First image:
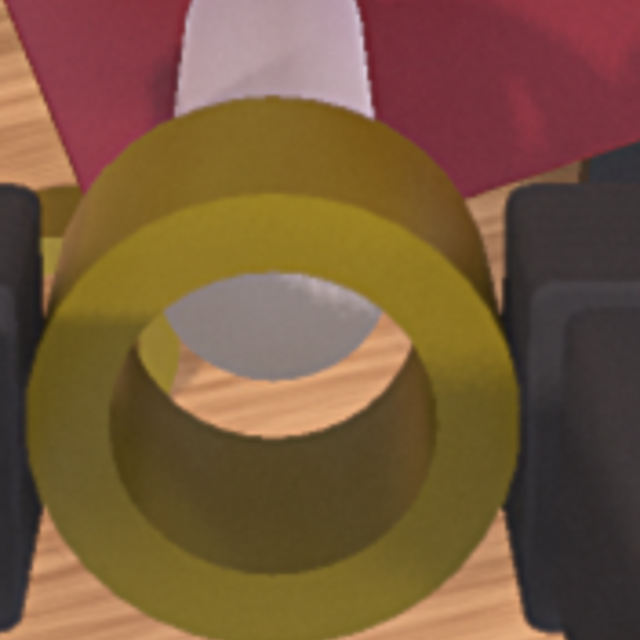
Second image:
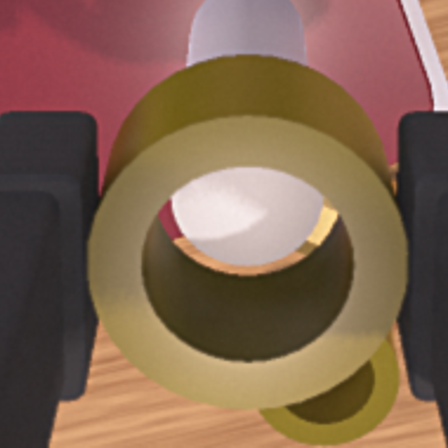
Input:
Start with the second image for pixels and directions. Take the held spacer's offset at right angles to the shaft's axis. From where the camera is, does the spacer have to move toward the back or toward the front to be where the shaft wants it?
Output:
back

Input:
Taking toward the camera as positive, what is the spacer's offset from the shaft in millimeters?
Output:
1.7 mm

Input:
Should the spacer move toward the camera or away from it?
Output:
away
